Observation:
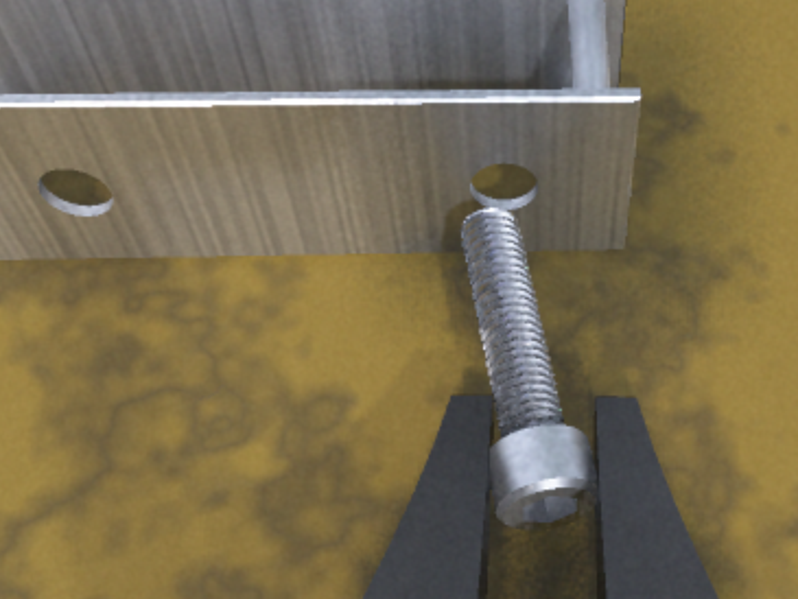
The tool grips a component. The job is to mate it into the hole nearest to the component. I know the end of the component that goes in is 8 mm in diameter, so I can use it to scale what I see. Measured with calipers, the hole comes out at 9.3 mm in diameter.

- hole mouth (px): (504, 187)
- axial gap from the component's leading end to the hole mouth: 6.5 mm
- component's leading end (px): (489, 226)
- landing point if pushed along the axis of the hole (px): (488, 188)
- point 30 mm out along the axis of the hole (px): (508, 374)
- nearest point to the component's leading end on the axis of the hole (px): (505, 224)

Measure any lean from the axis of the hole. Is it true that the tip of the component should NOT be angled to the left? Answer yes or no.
yes

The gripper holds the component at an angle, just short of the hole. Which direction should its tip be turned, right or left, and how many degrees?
Right, 9 degrees
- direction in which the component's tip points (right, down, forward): [-0.20, -0.86, 0.46]
